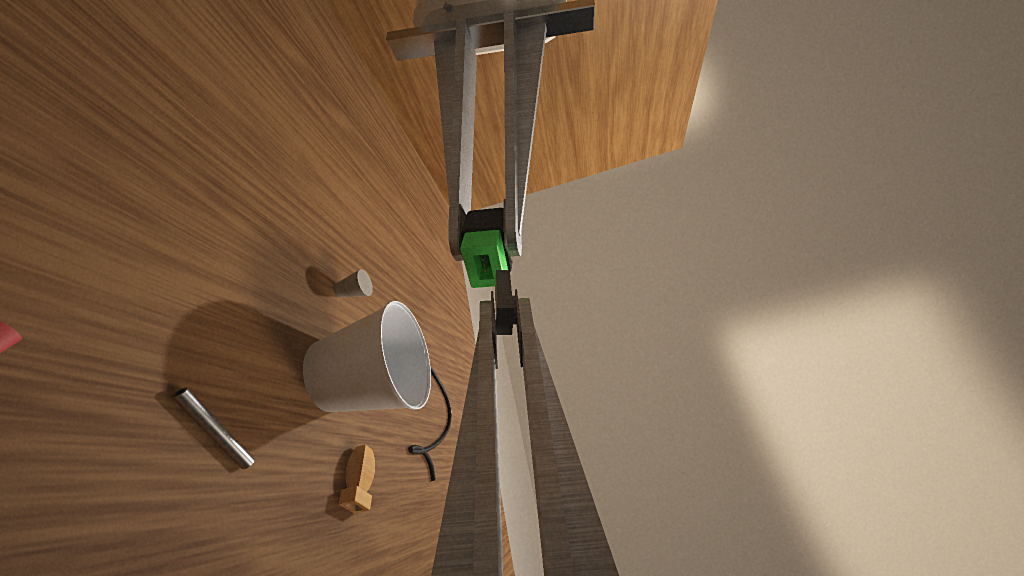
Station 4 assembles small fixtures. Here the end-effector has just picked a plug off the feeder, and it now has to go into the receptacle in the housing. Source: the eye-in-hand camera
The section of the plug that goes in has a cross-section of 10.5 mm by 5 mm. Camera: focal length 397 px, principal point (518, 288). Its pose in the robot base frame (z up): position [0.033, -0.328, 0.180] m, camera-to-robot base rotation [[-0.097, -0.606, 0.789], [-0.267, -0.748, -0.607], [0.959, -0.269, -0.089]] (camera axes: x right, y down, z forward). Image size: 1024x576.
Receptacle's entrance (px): (483, 267)
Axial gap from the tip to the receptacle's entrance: 2 mm
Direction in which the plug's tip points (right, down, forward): [-0.07, -0.63, 0.78]
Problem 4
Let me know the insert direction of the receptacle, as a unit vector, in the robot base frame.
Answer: [0.99, 0.00, 0.16]
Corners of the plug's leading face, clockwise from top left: (495, 269), (509, 269), (508, 292), (494, 292)
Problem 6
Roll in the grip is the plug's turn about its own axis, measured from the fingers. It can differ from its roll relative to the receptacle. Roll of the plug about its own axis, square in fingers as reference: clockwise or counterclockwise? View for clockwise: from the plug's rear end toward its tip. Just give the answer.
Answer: Clockwise
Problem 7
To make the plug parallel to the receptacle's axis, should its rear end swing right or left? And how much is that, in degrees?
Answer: Left, 7°
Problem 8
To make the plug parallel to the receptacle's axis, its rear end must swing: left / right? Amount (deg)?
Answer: Left, 7°
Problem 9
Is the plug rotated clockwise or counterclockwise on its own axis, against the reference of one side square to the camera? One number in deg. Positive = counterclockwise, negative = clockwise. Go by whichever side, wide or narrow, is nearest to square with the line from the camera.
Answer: -5
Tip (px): (502, 281)
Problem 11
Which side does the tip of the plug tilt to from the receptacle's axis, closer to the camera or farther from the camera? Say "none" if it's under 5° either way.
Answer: none
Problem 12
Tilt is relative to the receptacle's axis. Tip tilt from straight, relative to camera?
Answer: 2° away from the camera.
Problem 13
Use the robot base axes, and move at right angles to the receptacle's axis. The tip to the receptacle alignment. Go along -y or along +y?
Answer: +y
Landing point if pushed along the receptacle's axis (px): (502, 277)
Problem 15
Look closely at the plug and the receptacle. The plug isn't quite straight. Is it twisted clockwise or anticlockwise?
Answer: clockwise
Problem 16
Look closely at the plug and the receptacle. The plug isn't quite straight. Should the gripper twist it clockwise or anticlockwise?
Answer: anticlockwise
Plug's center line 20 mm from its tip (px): (504, 318)
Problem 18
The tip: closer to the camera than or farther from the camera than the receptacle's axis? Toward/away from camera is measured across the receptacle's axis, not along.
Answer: Farther
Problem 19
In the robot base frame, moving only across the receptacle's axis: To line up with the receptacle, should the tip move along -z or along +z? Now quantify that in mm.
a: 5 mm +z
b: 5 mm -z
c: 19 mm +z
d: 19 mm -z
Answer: b
